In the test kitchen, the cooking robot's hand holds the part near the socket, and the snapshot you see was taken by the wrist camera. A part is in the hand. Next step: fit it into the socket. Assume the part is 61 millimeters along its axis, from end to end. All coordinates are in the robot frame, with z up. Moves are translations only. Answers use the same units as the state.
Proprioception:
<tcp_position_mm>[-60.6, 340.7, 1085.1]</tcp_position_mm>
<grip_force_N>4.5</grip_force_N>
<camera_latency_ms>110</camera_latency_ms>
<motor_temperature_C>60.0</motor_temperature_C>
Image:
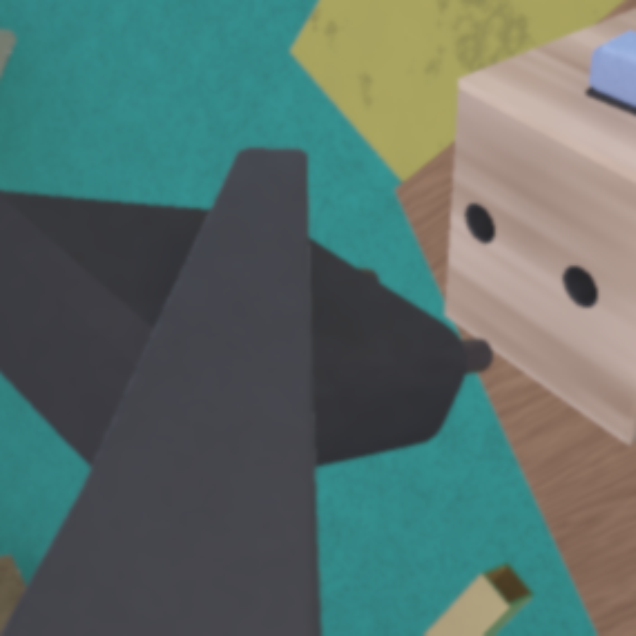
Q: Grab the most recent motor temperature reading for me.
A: 60.0 C

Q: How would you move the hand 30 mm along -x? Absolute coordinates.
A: [-90.6, 340.7, 1085.1]
